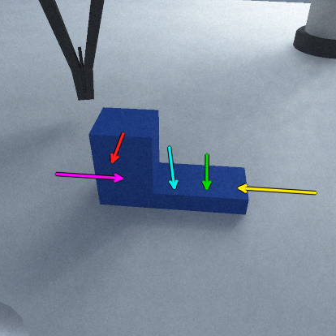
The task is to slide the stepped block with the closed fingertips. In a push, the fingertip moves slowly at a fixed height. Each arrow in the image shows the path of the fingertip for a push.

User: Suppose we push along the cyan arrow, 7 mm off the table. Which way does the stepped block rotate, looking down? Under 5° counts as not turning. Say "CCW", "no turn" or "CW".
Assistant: CW
